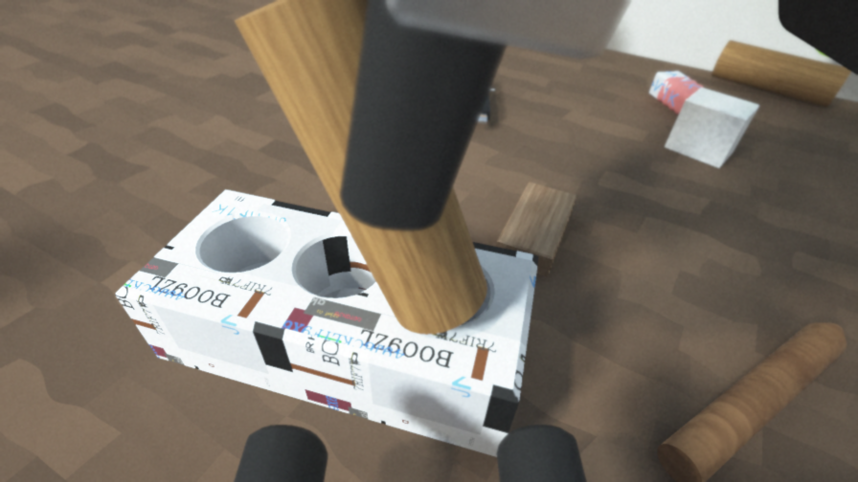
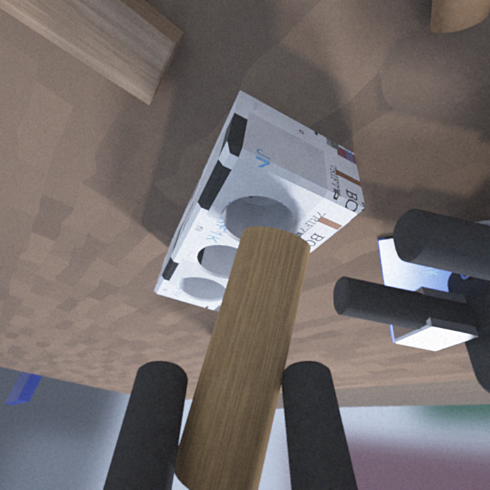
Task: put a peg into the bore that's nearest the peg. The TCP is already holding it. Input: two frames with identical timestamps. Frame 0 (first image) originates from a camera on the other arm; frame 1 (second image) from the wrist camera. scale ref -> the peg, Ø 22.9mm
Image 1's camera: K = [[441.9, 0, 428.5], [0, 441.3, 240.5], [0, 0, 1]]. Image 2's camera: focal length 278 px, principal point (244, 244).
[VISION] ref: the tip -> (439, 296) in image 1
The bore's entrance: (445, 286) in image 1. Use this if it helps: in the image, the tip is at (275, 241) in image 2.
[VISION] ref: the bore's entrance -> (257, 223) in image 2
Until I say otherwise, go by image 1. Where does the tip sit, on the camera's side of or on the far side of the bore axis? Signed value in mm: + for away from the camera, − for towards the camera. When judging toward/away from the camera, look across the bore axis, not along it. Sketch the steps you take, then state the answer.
Image 1: tip at (439, 296), bore at (445, 286)
Image 2: tip at (275, 241), bore at (257, 223)
Let g be the gap along the axis, d the offset away from image 1's camera, and s the offset to the right in image 1
s ≈ -1.1 mm
In image 1 it looks -2.4 mm out along the axis: 0.67 g + 0.75 d + 0.01 s = -2.4
In image 2 it looks 5.1 mm out along the axis: 0.75 g - 0.15 d - 0.64 s = 5.1
Solving: g = 4.4 mm, d = -7.1 mm
Final answer: -7.1

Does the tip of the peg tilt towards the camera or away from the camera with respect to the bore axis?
towards

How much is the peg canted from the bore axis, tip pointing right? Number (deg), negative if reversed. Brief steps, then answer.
Tip at (439, 296)
50 mm back along its center line: (350, 94)
If it were straight, that would be at (455, 91)
The difference has a component of 108.3 px left
At about 6.01 px/mm, that's 108.3 / 6.01 = 18.0 mm
Its rear end leans asin(18.0 / 50) = 21° that way, so its tip points right
Final answer: 21
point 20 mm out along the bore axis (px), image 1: (450, 226)
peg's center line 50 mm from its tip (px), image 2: (233, 406)
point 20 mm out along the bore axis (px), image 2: (251, 275)
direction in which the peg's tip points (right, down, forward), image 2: [0.27, -0.92, 0.28]
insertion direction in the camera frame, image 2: [0.11, -0.79, 0.60]
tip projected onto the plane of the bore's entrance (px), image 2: (276, 231)
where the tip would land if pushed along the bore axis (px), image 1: (438, 308)

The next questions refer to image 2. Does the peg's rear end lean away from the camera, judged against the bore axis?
yes

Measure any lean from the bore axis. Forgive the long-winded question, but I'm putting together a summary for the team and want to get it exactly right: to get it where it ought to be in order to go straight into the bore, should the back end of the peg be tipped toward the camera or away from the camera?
Toward
